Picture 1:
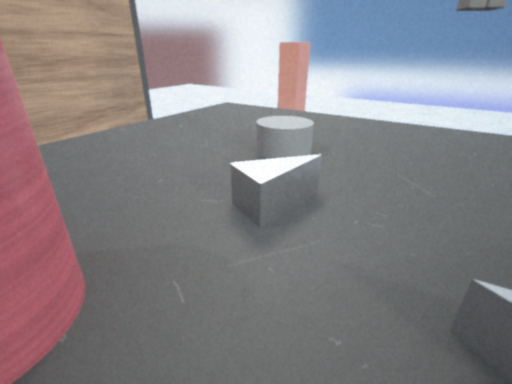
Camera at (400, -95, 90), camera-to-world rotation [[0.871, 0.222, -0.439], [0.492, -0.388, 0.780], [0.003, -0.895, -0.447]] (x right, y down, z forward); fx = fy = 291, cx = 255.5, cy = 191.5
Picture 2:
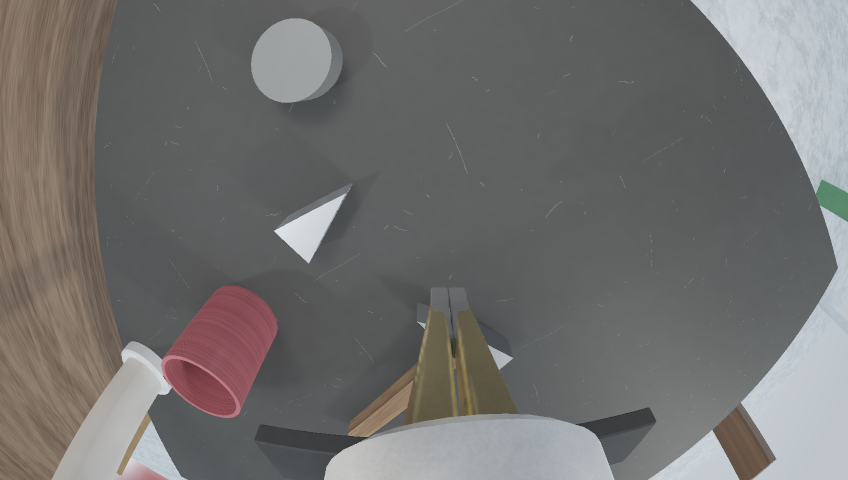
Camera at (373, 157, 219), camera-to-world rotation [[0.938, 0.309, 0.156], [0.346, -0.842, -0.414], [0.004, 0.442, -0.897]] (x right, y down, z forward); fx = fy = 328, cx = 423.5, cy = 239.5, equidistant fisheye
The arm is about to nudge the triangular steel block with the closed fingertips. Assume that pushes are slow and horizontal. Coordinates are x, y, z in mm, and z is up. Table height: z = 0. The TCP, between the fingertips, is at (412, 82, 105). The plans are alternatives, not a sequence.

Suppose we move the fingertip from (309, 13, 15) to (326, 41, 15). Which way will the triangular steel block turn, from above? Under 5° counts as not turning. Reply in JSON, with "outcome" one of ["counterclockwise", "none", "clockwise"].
{"outcome": "none"}

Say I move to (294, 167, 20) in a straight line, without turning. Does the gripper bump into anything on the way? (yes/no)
yes

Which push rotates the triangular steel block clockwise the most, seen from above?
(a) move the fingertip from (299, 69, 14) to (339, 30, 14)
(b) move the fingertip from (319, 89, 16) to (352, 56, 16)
(b)

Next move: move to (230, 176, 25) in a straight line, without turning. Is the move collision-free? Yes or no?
Yes
